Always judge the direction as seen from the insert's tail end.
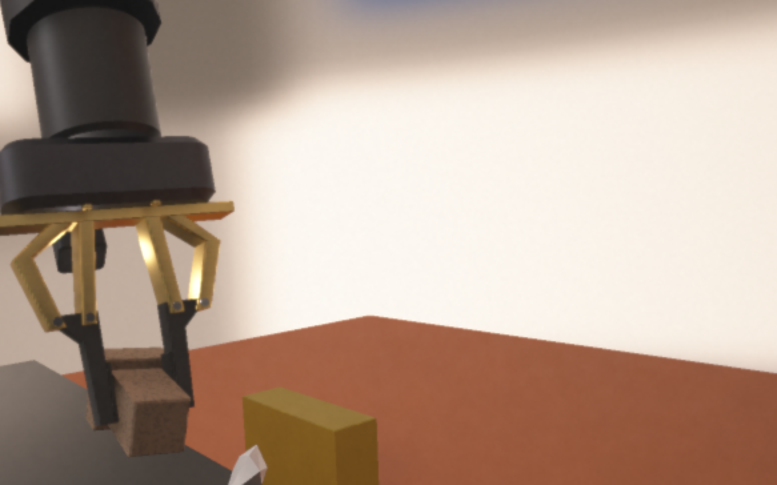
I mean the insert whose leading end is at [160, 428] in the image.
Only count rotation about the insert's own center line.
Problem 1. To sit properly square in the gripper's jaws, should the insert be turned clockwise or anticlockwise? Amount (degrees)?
8 deg clockwise
